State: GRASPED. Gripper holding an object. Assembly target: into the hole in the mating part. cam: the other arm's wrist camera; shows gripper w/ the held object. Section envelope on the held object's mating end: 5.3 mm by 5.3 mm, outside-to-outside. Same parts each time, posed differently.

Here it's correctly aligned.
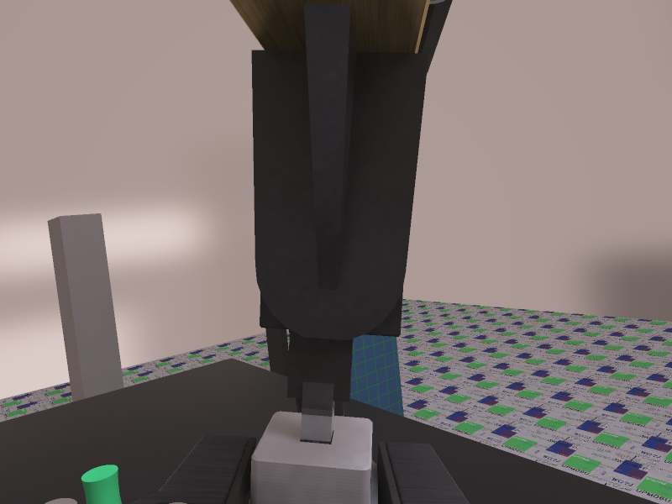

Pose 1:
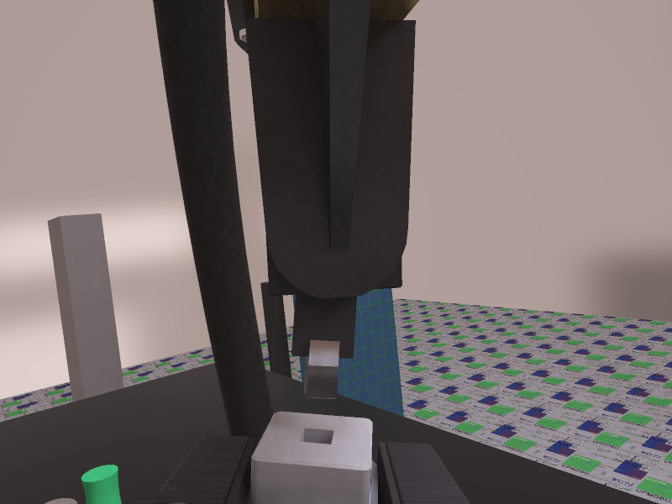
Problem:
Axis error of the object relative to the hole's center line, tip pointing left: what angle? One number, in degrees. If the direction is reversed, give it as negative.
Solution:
1.0
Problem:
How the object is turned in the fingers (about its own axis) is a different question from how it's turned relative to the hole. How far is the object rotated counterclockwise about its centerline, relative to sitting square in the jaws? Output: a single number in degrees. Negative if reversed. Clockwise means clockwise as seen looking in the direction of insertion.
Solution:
-0.4
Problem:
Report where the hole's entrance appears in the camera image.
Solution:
(317, 435)
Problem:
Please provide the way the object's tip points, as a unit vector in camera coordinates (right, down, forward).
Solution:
[-0.06, 0.99, -0.09]

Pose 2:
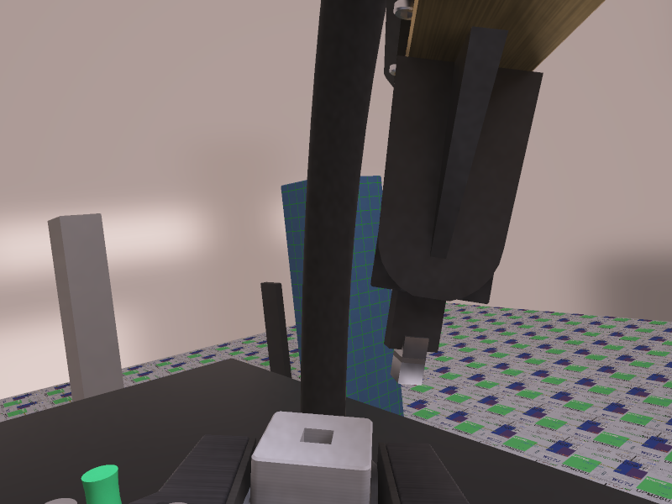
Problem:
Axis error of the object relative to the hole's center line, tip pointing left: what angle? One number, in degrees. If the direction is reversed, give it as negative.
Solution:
5.5
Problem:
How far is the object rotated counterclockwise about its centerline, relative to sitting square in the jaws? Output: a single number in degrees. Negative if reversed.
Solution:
16.7
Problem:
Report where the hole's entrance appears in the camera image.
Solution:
(317, 435)
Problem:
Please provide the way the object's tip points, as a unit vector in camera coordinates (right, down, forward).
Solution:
[-0.14, 0.99, 0.07]

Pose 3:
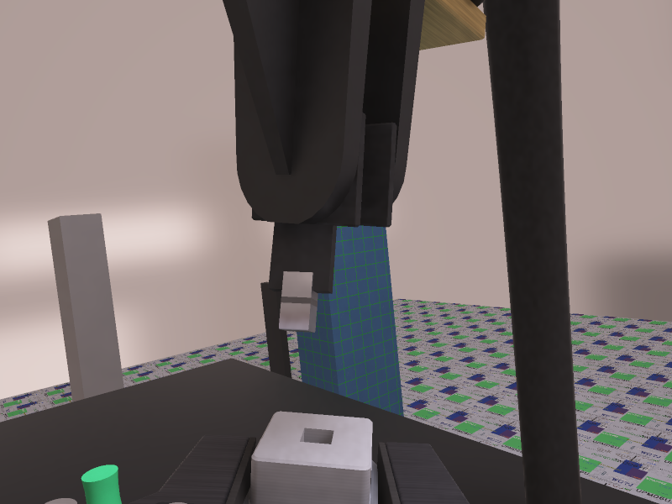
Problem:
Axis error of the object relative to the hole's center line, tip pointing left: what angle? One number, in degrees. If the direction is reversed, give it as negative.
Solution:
1.8
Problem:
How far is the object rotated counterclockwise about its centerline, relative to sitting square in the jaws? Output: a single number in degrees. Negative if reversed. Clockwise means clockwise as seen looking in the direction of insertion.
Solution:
26.5
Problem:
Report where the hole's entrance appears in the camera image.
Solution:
(317, 435)
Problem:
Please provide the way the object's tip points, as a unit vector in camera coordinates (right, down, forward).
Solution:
[-0.06, 0.98, -0.21]

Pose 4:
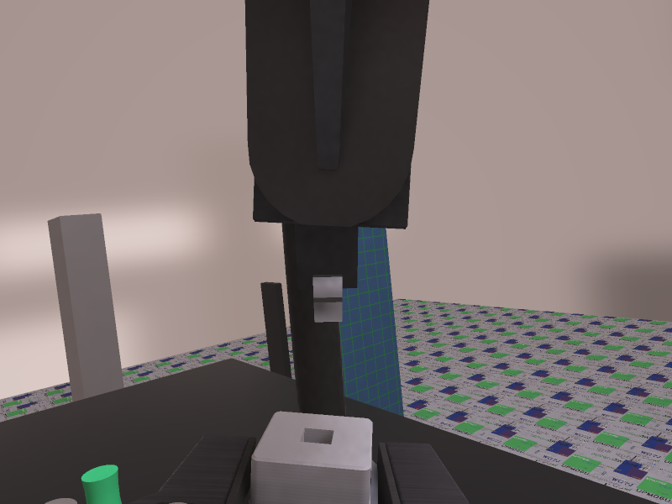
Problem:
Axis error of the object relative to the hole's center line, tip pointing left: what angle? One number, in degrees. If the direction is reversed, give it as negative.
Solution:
-3.2
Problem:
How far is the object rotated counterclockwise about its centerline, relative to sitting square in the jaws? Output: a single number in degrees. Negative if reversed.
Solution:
6.2
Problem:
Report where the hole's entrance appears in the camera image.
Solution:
(317, 435)
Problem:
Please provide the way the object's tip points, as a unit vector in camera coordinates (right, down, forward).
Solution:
[0.01, 0.88, 0.48]

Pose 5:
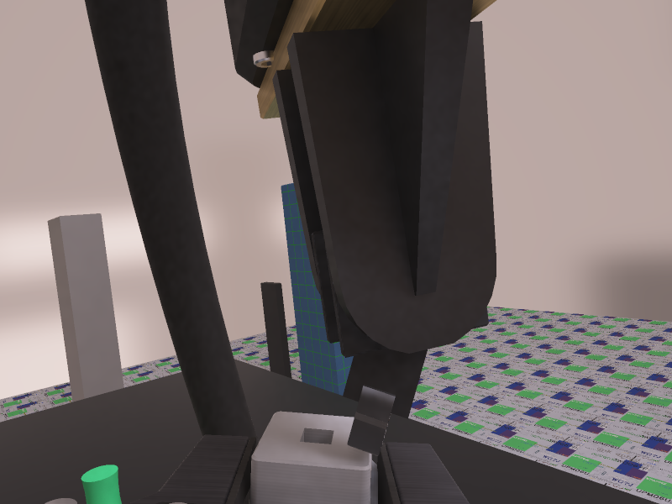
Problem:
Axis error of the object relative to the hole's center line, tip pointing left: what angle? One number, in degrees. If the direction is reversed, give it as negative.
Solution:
12.3
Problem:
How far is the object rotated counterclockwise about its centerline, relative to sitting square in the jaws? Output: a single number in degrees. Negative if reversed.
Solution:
-26.7
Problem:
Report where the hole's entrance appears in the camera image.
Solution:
(317, 435)
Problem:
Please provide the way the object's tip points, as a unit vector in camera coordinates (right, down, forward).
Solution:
[-0.26, 0.96, 0.06]

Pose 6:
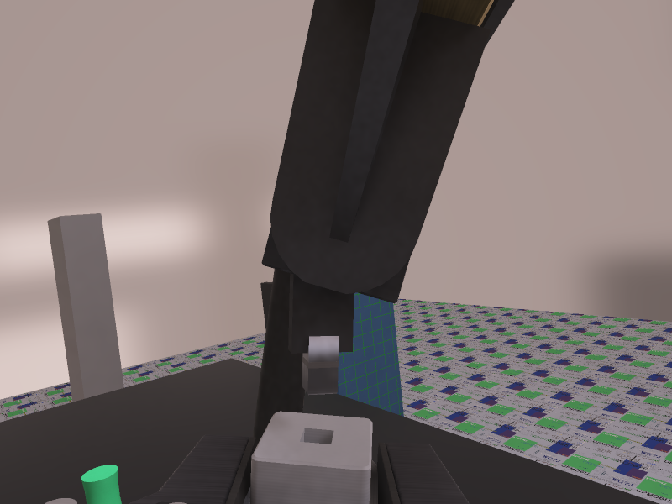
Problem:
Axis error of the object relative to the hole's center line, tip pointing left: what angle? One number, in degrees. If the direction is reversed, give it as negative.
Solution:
-1.2
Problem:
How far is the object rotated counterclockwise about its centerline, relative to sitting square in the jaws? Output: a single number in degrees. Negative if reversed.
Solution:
19.6
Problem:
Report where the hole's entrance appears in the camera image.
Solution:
(317, 435)
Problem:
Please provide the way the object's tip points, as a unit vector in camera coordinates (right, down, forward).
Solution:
[-0.02, 1.00, 0.00]

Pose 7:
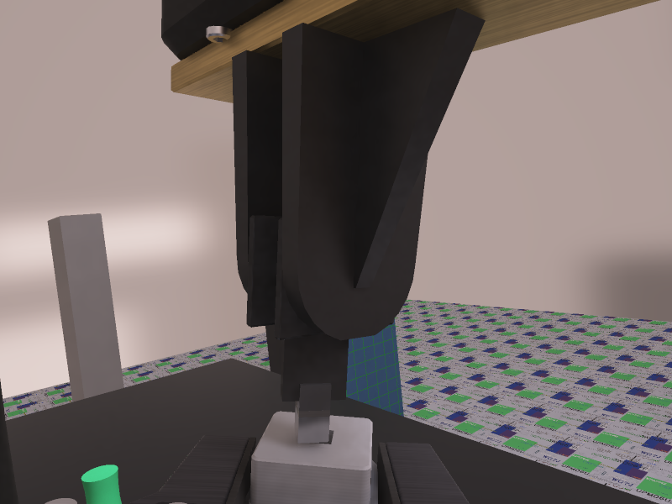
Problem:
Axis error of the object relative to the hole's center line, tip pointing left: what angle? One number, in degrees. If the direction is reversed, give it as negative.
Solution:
0.0
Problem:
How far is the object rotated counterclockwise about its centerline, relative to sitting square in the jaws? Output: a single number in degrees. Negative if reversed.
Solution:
-26.5
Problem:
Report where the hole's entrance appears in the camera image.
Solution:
(317, 435)
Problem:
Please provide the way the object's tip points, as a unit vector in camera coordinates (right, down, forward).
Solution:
[-0.05, 1.00, 0.08]
